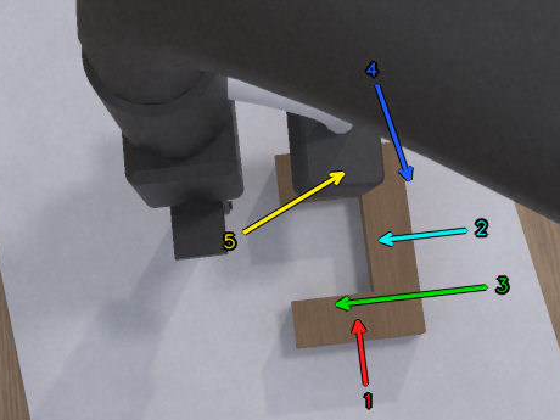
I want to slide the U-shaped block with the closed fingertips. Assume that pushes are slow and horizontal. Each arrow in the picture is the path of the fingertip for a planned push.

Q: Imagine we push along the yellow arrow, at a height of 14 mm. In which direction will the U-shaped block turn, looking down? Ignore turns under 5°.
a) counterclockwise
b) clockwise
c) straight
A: b
